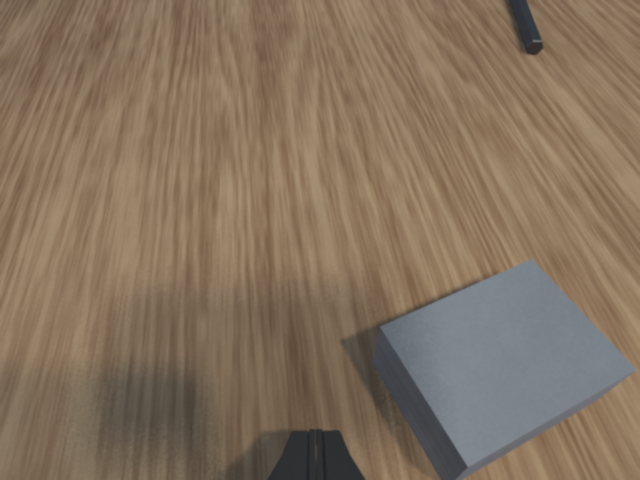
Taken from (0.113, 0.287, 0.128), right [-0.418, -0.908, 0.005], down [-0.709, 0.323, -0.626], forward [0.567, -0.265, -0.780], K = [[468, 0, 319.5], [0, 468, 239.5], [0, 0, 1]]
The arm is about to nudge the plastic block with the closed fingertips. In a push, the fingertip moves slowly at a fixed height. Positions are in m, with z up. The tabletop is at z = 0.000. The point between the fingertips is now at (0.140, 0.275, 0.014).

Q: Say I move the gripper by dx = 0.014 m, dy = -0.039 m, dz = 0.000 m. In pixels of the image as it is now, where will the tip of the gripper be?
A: (427, 337)

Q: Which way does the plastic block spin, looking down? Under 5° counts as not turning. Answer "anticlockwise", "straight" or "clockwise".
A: clockwise
